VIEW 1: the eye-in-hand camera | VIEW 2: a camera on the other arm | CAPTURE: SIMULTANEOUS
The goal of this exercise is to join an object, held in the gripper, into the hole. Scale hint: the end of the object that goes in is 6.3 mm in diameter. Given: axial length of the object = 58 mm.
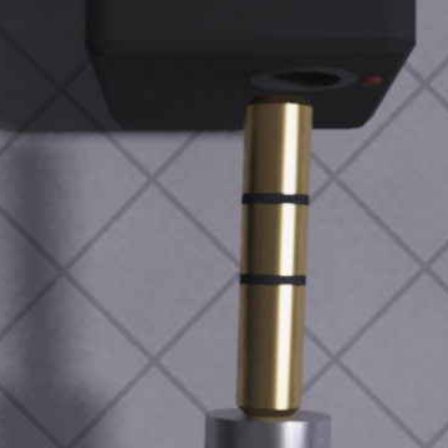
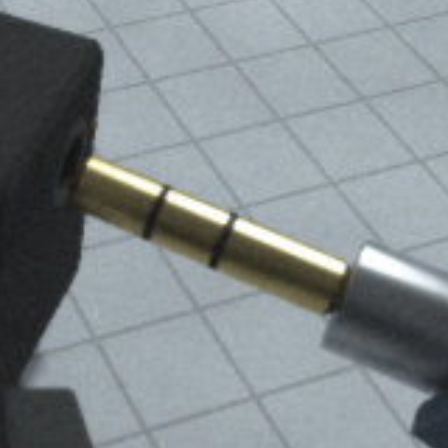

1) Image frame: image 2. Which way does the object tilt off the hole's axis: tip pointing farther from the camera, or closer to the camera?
closer

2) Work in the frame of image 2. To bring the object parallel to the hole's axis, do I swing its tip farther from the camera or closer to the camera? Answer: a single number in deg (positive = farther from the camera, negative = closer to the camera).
3

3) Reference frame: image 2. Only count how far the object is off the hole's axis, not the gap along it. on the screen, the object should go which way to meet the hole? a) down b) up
b

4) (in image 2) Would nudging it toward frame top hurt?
No

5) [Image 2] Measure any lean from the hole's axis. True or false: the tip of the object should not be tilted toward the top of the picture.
True

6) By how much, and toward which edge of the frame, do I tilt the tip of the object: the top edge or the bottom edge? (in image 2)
5° toward the bottom edge

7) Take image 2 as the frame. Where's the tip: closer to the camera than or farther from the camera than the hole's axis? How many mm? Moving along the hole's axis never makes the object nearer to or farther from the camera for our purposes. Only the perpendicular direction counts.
closer, 2.0 mm

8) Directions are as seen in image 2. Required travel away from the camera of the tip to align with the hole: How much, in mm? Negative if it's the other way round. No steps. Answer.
2.0

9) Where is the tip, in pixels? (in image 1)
(278, 97)

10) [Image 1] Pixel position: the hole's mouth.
(303, 79)

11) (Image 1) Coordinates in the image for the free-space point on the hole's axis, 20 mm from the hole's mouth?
(303, 293)

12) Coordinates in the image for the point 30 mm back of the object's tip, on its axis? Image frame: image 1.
(268, 414)

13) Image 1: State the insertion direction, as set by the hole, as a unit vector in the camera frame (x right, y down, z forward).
[0.00, -1.00, -0.04]

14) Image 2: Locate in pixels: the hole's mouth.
(70, 163)

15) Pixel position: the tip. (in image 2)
(76, 178)

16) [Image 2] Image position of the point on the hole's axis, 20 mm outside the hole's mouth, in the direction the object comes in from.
(246, 220)

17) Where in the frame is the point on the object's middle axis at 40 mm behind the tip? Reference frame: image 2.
(439, 333)

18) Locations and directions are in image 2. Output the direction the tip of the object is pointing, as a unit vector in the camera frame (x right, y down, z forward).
[-0.89, -0.39, 0.26]

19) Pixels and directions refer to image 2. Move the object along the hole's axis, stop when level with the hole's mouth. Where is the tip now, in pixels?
(62, 173)

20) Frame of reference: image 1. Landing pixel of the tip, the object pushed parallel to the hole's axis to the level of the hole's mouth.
(278, 78)
